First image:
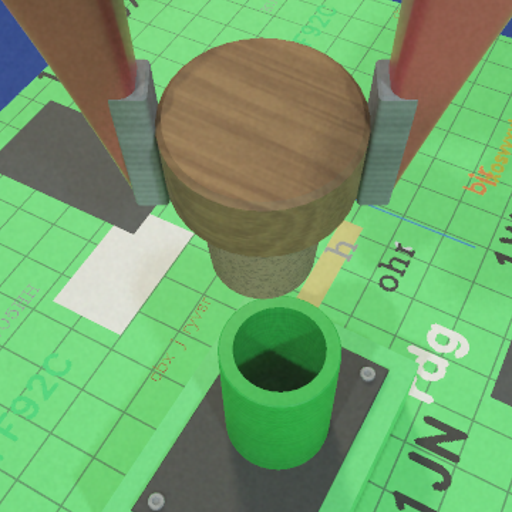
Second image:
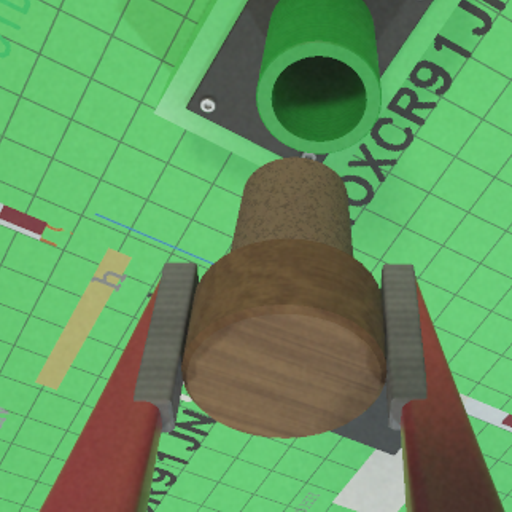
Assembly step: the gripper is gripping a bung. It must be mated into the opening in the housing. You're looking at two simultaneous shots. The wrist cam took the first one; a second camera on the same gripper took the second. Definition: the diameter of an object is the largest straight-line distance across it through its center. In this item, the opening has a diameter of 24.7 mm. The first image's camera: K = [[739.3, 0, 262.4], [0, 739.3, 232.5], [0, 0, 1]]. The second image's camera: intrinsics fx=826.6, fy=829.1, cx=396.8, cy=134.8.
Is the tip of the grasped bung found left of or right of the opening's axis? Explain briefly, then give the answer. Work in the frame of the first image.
Tip at (262, 251), opening at (279, 348)
Gap along the axis ≈ 46.0 mm
Pushed straight in, it lands at (263, 350)
Its miss has a component of 16.0 px left
Scale that way ≈ 3.83 px/mm
Offset = 16.0 / 3.83 = 4.2 mm
So: Left

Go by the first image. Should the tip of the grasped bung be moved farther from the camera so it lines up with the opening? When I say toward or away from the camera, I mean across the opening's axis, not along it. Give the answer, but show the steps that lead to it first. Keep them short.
The first image: tip at (262, 251), opening at (279, 348)
The second image: tip at (295, 199), opening at (319, 100)
Let g be the gap along the axis, d the offset away from the first image's camera, and s the offset to the right in the first image
s ≈ -4.2 mm
In the first image it looks 20.1 mm out along the axis: 0.46 g + 0.89 d + 0.02 s = 20.1
In the second image it looks 21.0 mm out along the axis: 0.44 g - 0.9 d = 21.0
Solving: g = 45.7 mm, d = -1.0 mm
So: Yes

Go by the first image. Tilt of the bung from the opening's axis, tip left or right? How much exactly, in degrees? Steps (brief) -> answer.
Tip at (262, 251)
30 mm back along its center line: (262, 172)
If it were straight, that would be at (262, 155)
The difference has a component of 1.1 px right
At about 5.66 px/mm, that's 1.1 / 5.66 = 0.2 mm
Its rear end leans asin(0.2 / 30) = 0° that way
So: 0°

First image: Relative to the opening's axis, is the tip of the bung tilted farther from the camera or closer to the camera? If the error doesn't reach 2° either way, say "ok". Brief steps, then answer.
If it were straight, the bung would be seen about 35° from end-on
It's seen about 27° from end-on
Its rear end leans 35 - 27 = 8° closer to the camera, so its tip points farther from the camera
So: Farther

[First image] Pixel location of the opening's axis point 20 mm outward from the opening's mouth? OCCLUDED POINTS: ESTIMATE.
(280, 309)

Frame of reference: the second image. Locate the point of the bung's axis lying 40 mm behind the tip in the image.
(286, 350)

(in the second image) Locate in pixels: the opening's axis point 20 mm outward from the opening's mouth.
(317, 137)

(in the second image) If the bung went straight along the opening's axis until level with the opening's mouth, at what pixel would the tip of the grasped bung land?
(303, 102)

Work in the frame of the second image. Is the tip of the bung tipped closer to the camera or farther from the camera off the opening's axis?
Closer
